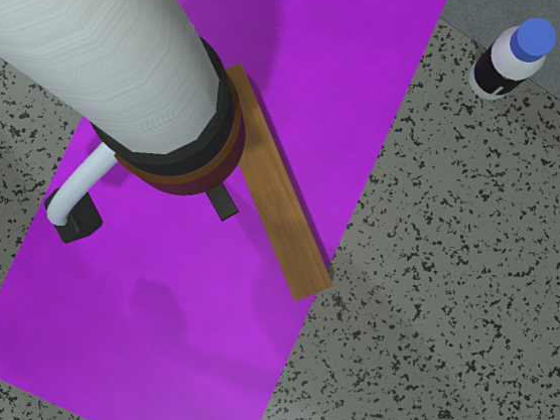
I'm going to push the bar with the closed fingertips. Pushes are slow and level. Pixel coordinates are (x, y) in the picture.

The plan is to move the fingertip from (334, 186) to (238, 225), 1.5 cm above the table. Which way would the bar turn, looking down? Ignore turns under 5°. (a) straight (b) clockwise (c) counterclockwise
b
